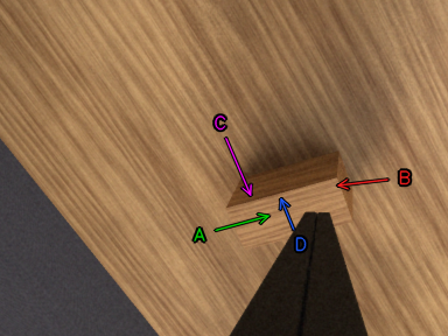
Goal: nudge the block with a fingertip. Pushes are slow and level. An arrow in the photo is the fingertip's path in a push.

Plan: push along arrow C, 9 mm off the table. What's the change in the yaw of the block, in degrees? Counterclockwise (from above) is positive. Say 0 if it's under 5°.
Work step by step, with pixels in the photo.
The push goes from [225, 138] to [250, 194].
In the photo, it goes mostly down.
The center of mass is at [293, 198]. Projected to the push's height, it's at [295, 190].
The push's line passes left of the center of mass.
Pushing down, left of the center of mass, turns it counterclockwise.
Answer: 22
